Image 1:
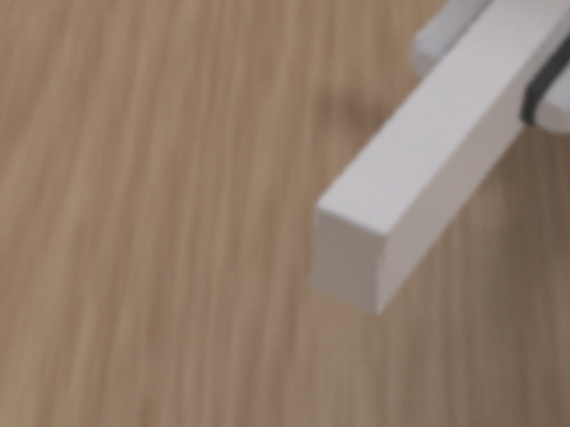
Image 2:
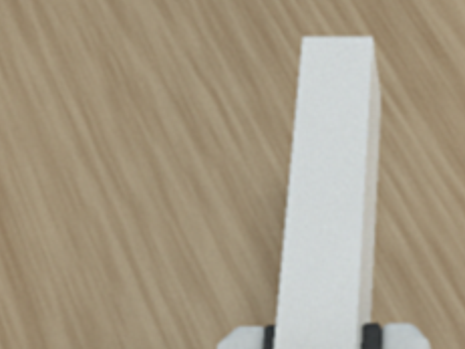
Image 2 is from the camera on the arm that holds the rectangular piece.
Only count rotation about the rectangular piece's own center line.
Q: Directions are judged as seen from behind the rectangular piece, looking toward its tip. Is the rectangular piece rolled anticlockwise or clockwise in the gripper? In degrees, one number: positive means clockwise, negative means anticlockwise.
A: 1.6
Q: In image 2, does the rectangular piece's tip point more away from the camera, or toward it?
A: Away
